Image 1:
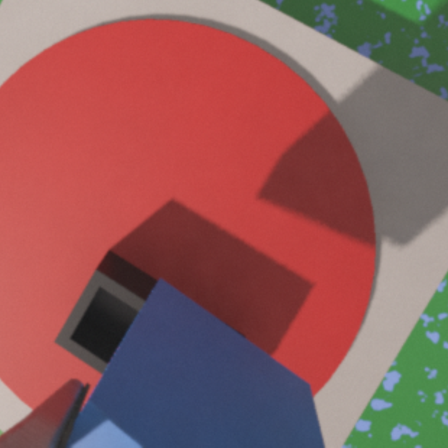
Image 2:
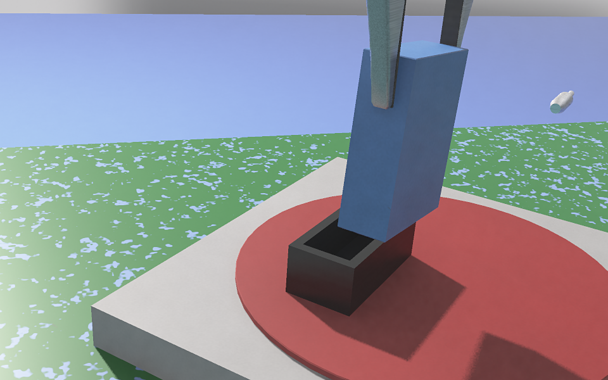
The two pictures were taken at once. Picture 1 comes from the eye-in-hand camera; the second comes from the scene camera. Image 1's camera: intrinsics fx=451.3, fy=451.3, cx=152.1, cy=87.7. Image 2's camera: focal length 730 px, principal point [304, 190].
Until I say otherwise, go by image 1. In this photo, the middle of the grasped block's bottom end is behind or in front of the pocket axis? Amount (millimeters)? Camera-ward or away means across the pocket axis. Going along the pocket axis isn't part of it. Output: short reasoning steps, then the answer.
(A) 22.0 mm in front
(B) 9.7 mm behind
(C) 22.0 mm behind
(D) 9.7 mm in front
Image 1: leading end at [215, 355], pocket at [149, 355]
Image 2: leading end at [390, 216], pocket at [356, 227]
Let g be the gap along the axis, d the offset away from image 1's camera, and s the offset to the right in image 1
s ≈ 15.6 mm
In image 1 it looks -3.6 mm out along the axis: 0.49 g + 0.86 d - 0.1 s = -3.6
In image 2 it looks 4.3 mm out along the axis: 0.89 g - 0.46 s = 4.3
Solving: g = 12.9 mm, d = -9.7 mm
Answer: D
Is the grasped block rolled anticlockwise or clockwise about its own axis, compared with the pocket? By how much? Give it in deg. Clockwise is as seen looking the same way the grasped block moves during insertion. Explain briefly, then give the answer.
Across its leading end, its midline runs from [144, 303] to [292, 411]
Matched to the pocket, that would run from [144, 304] to [293, 410]
So it's rolled about 1° clockwise
Answer: 1 degree clockwise
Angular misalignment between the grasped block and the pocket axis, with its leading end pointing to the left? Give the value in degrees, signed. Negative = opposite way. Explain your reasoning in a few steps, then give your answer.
Leading end at [215, 355]
20 mm back along its center line: [207, 409]
If it were straight, that would be at [217, 416]
The difference has a component of 10.9 px to the left
At about 5.6 px/mm, that's 10.9 / 5.6 = 1.9 mm
Its rear end leans asin(1.9 / 20) = 5° that way, so its leading end points to the right
Answer: -5
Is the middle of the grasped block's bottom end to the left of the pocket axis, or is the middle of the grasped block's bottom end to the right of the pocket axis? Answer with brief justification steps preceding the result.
Leading end at [215, 355], pocket at [149, 355]
Gap along the axis ≈ 12.8 mm
Pushed straight in, it lands at [214, 327]
Its miss has a component of 61.6 px to the right
Scale that way ≈ 3.95 px/mm
Offset = 61.6 / 3.95 = 15.6 mm
Answer: right
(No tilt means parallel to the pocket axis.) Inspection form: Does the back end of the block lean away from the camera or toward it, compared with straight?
The back end leans 3° toward the camera.
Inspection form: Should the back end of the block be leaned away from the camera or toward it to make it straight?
The back end should be leaned 3° away from the camera.
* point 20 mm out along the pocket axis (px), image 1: [138, 407]
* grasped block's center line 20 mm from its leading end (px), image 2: [401, 151]
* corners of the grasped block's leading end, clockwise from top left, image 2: [337, 226], [395, 195], [438, 207], [385, 243]
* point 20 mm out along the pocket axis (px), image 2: [362, 170]
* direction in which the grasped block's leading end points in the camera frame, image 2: [-0.12, 0.94, 0.33]
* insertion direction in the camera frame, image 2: [-0.07, 0.91, 0.41]
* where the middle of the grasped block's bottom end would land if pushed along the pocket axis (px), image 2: [385, 255]
